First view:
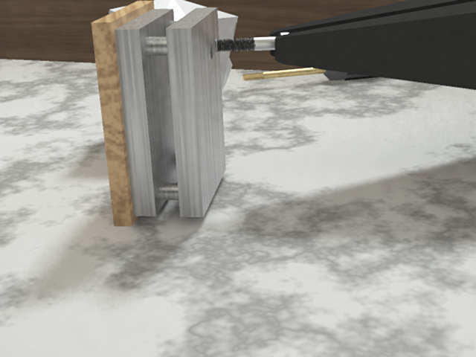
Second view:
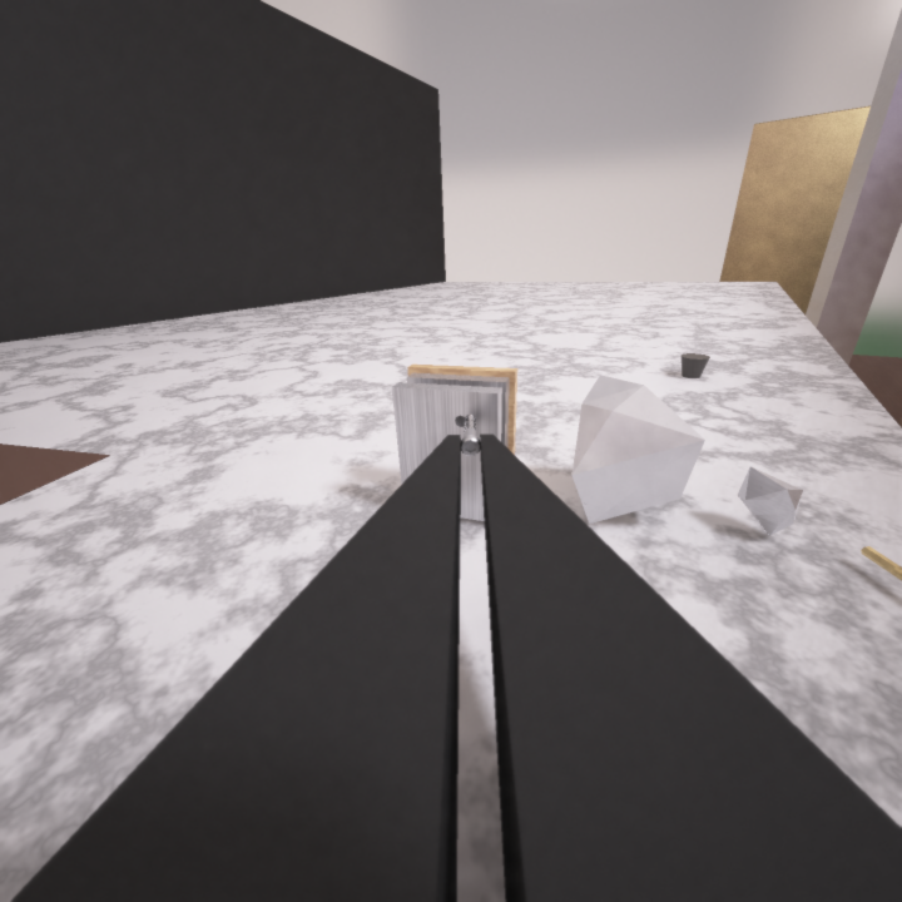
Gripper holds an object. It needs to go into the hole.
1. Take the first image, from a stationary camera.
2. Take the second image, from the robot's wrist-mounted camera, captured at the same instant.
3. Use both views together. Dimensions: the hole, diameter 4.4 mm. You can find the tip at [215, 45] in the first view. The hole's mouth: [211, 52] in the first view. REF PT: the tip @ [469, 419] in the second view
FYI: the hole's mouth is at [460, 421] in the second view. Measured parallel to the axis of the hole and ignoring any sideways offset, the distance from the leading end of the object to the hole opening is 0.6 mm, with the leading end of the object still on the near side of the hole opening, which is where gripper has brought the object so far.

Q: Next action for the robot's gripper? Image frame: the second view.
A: Swing the object's rear end 16° to the left, pivoting on its tip. Shift the object 3.5 mm to the left and 1.4 mm toward the bottom of the picture. Then push it straight in.
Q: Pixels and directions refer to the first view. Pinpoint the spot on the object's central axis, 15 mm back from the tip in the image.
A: [265, 43]
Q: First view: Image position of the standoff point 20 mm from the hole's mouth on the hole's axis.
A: [279, 51]
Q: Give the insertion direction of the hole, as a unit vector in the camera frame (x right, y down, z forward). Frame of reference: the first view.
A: [-0.99, -0.01, 0.15]
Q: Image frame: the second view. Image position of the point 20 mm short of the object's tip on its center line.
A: [470, 444]
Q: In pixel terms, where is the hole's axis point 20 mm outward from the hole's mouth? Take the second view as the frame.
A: [443, 443]
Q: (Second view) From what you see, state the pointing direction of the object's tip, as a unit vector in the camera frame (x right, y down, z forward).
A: [0.03, -0.45, 0.89]
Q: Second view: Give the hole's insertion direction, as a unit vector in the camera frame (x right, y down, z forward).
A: [0.30, -0.42, 0.86]
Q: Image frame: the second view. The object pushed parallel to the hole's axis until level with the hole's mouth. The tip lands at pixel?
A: [470, 418]
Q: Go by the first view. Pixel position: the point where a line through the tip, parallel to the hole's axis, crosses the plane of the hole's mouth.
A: [213, 45]
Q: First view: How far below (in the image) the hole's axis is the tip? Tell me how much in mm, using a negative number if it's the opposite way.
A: -1.9
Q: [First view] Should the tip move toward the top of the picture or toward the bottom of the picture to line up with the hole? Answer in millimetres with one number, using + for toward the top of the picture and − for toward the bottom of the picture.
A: -1.9
